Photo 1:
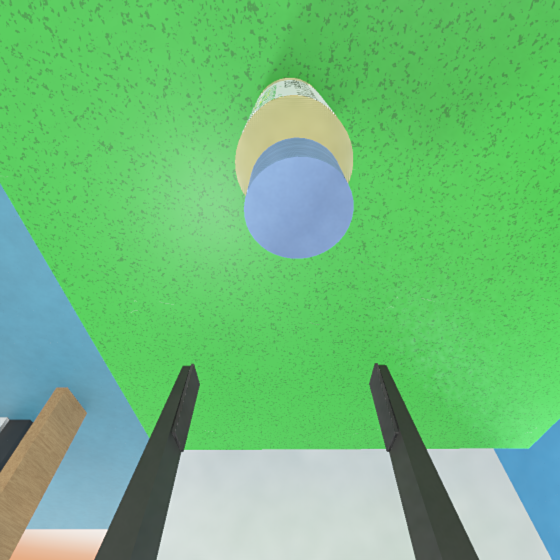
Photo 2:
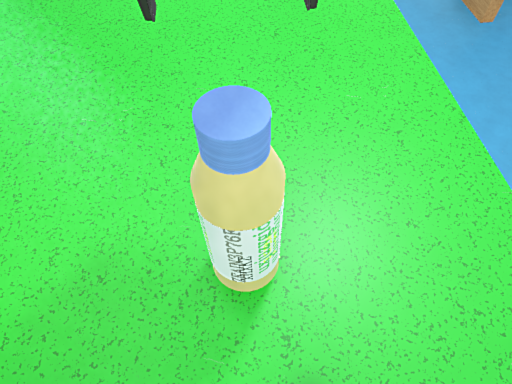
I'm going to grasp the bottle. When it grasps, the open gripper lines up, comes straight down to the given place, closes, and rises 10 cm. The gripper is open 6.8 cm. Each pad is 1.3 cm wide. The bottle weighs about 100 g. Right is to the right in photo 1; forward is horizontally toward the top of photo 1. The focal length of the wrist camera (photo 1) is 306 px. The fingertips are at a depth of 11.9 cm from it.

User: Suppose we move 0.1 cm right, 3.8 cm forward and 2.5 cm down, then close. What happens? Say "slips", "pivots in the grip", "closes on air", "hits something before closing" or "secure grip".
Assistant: closes on air

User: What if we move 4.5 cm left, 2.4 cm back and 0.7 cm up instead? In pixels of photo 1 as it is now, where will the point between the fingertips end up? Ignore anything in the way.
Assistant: (177, 421)

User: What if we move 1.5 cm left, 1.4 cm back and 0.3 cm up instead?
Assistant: (247, 399)

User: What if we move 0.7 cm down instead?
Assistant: (284, 358)

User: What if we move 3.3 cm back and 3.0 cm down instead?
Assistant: (283, 362)
